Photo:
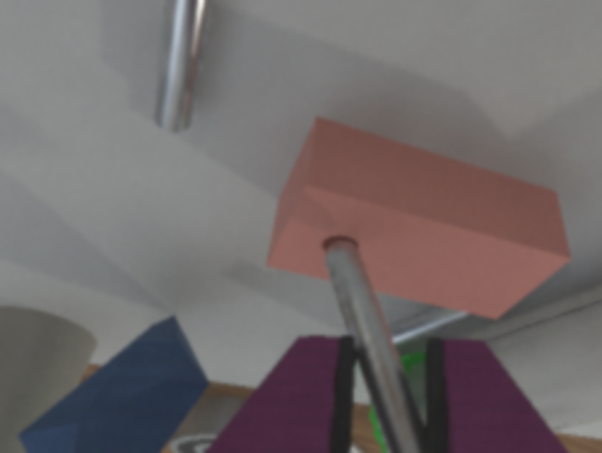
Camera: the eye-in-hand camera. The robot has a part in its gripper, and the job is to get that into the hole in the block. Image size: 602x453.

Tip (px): (337, 243)
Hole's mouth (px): (340, 246)
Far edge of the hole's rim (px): (339, 256)
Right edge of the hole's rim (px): (359, 247)
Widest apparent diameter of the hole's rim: 38 px
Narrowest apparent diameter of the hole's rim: 21 px
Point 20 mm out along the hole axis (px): (330, 358)
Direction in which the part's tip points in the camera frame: [-0.34, -0.79, 0.50]
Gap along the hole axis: 1.8 mm
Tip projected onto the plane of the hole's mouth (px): (338, 235)
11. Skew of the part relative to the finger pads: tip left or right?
Left
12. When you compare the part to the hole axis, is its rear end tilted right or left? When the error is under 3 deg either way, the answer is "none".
Right
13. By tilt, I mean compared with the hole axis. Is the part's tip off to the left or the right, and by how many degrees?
The left, 22°
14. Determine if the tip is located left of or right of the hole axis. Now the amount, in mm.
Left, 0.5 mm
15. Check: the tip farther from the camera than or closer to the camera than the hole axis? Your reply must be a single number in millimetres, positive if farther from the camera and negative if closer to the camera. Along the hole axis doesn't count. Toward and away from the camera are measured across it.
-3.3
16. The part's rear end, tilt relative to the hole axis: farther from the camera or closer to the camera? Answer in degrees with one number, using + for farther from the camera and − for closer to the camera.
6
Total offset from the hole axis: 3.4 mm
